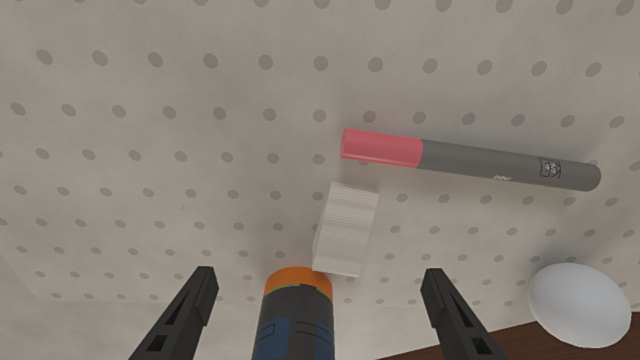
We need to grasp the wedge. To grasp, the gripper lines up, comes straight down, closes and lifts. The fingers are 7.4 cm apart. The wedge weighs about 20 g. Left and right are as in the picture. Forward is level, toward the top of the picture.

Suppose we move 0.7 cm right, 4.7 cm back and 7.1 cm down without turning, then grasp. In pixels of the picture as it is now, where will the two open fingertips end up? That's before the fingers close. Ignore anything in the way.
(273, 234) and (388, 235)

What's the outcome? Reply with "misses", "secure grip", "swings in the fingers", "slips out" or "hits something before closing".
secure grip

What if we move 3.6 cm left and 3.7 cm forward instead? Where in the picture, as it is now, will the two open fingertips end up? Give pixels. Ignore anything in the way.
(68, 194) and (321, 196)

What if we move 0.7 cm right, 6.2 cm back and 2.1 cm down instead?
(262, 321) and (402, 322)

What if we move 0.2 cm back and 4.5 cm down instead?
(244, 205) and (396, 206)

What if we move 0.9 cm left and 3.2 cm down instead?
(218, 218) and (383, 219)

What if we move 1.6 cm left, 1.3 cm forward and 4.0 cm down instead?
(200, 184) and (366, 185)

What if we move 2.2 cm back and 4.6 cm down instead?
(250, 233) and (390, 234)

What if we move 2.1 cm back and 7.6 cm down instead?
(259, 197) and (381, 198)

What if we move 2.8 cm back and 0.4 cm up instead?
(227, 332) and (412, 333)
